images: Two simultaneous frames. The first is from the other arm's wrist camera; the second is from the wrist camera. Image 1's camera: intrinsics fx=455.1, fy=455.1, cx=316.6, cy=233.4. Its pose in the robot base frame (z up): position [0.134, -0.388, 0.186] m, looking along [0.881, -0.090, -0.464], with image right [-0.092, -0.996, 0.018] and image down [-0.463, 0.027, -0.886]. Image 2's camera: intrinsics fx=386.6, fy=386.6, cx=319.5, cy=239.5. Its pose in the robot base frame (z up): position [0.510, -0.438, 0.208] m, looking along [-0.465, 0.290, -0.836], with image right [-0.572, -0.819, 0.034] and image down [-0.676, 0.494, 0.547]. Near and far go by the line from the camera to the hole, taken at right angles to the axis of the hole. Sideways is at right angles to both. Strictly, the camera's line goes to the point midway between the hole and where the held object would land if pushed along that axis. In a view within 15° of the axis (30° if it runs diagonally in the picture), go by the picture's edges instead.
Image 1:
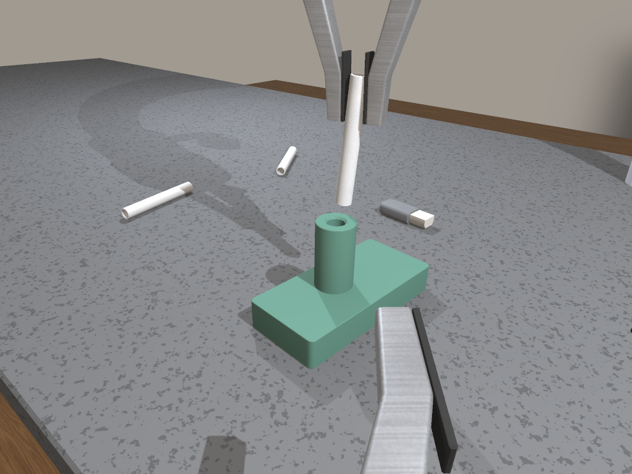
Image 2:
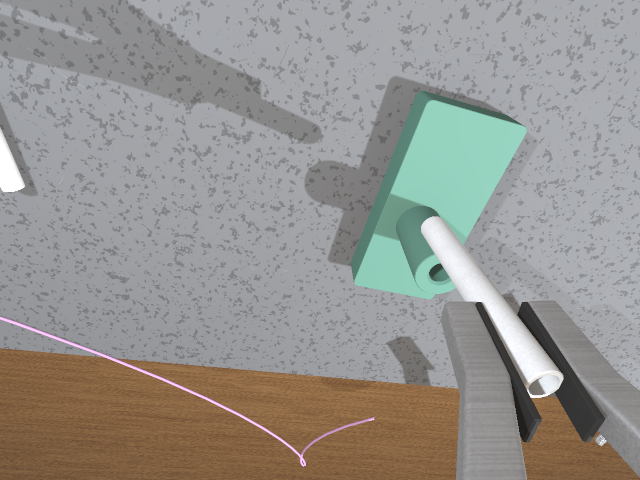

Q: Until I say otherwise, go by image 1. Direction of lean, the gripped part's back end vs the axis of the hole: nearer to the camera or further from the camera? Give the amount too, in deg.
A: Nearer, 1°
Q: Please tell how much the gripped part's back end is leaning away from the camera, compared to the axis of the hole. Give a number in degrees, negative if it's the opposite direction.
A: -1
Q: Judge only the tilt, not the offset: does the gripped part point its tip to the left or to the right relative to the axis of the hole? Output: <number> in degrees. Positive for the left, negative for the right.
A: 4
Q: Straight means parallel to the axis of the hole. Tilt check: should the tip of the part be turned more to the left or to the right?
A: right
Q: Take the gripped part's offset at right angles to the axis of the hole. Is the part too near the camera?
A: No
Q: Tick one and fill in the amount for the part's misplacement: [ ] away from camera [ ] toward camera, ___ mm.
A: Away from camera, 27.6 mm
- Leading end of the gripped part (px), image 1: [343, 202]
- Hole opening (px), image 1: [336, 221]
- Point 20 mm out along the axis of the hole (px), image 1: [337, 190]
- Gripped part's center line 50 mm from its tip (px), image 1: [352, 128]
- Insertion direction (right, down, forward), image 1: [-0.02, 0.89, 0.46]
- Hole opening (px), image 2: [441, 274]
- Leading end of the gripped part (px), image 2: [433, 227]
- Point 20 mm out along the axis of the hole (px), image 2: [455, 302]
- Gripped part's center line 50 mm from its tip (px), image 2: [487, 304]
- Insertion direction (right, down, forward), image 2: [-0.03, -0.55, 0.84]
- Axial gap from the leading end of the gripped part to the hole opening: 0.6 mm
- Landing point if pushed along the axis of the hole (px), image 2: [432, 226]
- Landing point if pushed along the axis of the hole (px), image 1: [343, 203]
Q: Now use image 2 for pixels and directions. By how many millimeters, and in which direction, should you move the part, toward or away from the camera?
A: 27.3 mm away from the camera
